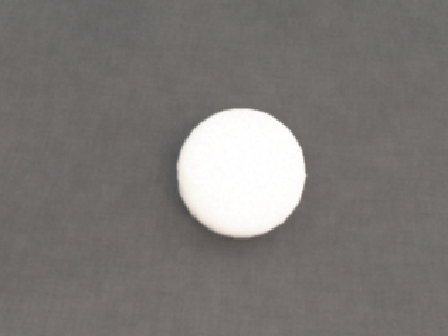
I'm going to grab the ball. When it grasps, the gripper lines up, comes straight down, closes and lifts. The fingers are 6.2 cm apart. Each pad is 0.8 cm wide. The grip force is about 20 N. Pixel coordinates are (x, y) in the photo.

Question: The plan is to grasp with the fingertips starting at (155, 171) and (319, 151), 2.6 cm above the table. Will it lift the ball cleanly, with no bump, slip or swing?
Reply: Yes.
